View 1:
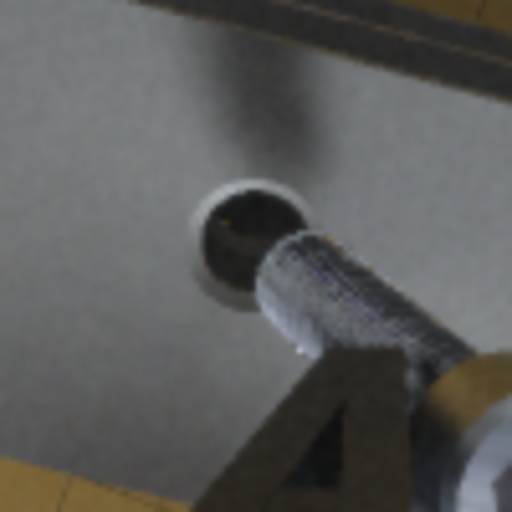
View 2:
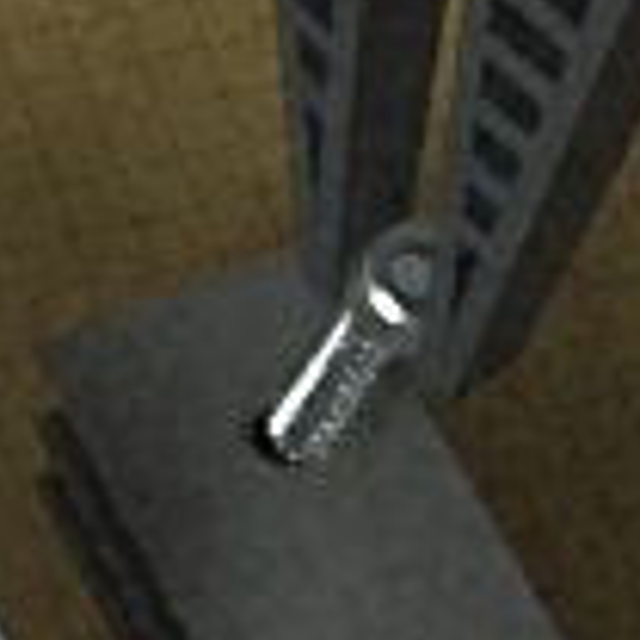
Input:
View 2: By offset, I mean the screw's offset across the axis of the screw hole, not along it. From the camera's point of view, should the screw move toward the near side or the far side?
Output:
Toward the far side.
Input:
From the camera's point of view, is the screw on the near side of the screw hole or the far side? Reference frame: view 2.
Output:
The near side.
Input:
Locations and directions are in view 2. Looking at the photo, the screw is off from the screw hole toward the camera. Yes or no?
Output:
Yes
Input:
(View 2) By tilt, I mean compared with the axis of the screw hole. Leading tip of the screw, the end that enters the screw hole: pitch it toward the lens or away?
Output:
Toward the lens
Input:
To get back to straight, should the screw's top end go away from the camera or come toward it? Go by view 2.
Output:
Away
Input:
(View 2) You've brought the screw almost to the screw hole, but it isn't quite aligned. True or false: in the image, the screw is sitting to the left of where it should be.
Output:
False
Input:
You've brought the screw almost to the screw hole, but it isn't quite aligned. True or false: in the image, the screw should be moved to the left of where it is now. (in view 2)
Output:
True
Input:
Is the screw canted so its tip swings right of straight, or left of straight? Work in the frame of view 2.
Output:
Left
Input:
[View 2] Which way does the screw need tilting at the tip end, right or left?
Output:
Right
